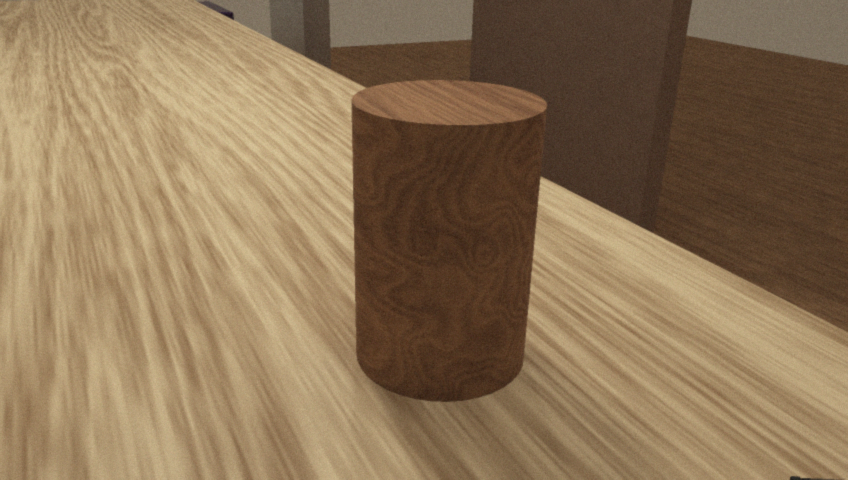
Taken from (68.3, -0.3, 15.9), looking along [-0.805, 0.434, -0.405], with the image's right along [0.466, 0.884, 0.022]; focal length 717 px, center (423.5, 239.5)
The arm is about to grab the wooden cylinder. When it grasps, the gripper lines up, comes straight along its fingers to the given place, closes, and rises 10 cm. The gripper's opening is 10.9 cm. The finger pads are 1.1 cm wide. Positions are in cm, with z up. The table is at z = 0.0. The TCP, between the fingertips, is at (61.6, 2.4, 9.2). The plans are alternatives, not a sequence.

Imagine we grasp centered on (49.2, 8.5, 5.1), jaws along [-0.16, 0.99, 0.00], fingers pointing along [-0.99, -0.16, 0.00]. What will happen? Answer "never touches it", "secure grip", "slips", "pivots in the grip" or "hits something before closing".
hits something before closing

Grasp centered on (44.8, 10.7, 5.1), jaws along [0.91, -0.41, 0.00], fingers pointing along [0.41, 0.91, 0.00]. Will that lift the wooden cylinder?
No
